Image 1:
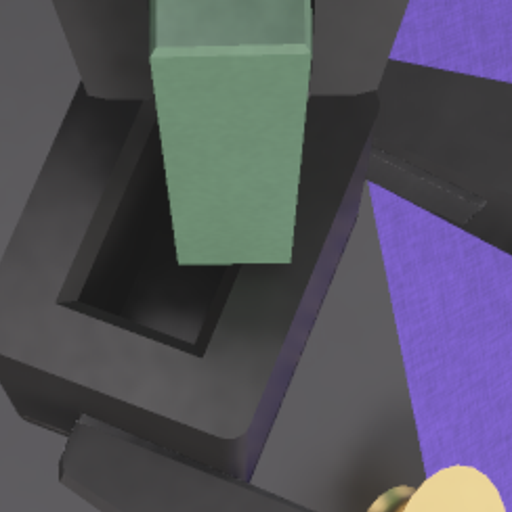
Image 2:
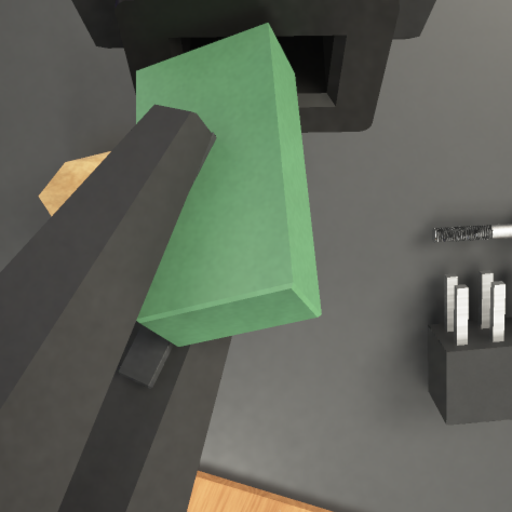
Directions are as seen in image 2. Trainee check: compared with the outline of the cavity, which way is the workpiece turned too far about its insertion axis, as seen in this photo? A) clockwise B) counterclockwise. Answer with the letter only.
B

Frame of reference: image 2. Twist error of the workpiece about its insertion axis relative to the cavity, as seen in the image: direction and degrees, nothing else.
counterclockwise 22°

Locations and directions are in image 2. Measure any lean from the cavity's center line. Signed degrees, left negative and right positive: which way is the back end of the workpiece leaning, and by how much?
+3°

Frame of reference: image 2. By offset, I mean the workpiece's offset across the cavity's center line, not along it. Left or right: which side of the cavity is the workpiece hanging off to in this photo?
left

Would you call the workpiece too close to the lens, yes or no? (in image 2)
Yes
